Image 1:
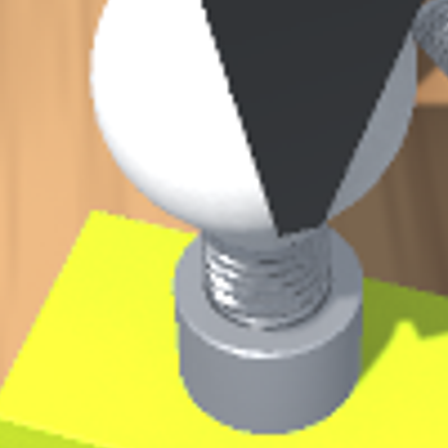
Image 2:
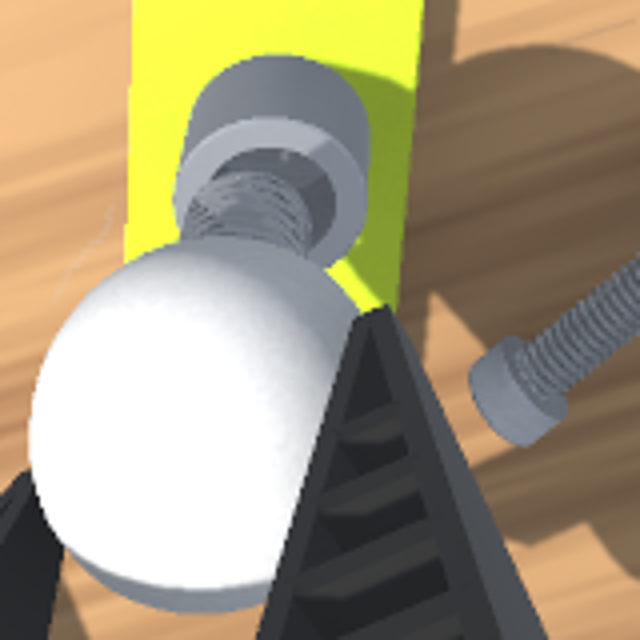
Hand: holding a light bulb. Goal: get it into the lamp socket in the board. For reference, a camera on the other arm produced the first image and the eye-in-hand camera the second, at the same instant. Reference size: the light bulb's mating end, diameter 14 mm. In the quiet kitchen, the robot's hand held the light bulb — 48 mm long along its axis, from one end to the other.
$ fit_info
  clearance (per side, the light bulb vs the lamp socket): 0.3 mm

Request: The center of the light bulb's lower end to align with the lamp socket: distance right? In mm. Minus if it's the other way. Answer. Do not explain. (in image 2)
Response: 2.1

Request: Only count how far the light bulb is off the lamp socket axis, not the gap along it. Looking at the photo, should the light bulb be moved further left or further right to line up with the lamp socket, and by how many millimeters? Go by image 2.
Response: Further right, 2.1 mm

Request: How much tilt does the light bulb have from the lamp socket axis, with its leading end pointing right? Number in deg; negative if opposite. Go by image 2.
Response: 1

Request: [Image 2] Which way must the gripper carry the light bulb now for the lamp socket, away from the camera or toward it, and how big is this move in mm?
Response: Toward the camera, 0.9 mm.

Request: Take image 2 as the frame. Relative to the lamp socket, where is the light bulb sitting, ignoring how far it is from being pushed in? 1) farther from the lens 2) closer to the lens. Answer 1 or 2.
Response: 1

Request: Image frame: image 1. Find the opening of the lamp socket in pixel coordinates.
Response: (267, 279)

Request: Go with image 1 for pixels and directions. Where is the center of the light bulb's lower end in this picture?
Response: (267, 280)

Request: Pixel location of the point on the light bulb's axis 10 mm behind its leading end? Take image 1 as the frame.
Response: (263, 222)

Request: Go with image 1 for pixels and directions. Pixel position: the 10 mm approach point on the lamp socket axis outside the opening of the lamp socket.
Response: (266, 221)

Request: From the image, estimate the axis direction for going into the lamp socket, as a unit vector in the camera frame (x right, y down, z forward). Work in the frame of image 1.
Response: [0.05, 0.63, 0.77]

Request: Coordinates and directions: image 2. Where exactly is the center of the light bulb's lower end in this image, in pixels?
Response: (248, 223)

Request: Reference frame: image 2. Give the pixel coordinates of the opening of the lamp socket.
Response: (270, 204)

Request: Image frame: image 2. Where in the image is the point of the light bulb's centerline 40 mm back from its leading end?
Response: (203, 475)

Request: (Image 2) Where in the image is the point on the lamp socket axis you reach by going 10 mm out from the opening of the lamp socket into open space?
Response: (263, 257)

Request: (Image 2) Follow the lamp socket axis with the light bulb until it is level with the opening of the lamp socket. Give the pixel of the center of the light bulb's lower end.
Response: (250, 209)

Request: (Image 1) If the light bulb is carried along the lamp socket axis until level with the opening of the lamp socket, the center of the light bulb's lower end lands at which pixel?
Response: (268, 295)
